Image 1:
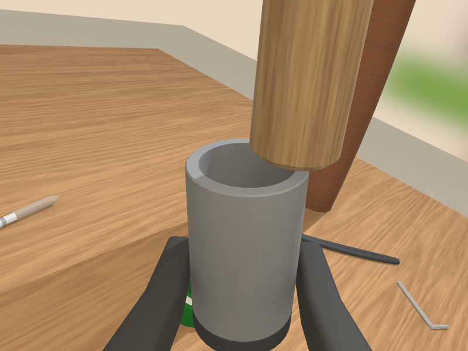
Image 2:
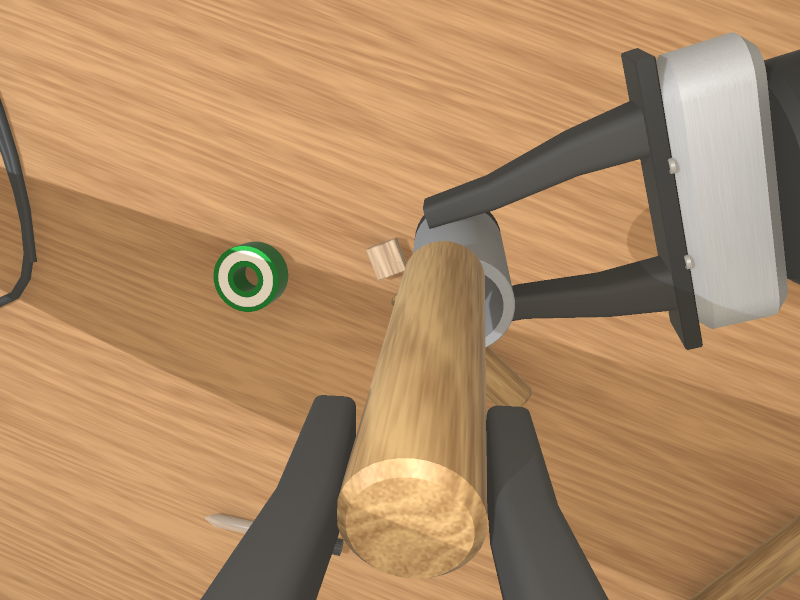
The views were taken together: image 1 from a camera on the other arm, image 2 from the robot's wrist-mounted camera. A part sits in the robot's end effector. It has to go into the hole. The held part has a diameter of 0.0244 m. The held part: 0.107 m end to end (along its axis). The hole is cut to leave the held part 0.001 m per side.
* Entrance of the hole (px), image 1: (247, 162)
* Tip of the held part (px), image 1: (293, 154)
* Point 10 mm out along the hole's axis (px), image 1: (248, 128)
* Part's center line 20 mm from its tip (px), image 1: (304, 80)
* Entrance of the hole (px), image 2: (461, 307)
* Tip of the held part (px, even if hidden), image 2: (444, 277)
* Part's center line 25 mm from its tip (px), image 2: (439, 311)
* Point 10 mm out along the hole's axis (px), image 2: (461, 322)
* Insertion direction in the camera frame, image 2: [0.06, -0.44, 0.90]
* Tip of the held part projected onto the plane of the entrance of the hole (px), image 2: (444, 274)
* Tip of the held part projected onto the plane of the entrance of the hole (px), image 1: (292, 161)
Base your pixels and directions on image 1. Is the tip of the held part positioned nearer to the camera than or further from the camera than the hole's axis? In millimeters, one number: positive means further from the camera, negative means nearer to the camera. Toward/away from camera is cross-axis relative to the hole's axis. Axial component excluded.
2.5
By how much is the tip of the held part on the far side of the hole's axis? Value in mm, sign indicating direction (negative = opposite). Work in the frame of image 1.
2.5
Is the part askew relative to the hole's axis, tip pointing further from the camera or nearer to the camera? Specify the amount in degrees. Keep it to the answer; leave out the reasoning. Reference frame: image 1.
2 degrees nearer
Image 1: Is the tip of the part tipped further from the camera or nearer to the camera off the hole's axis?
Nearer
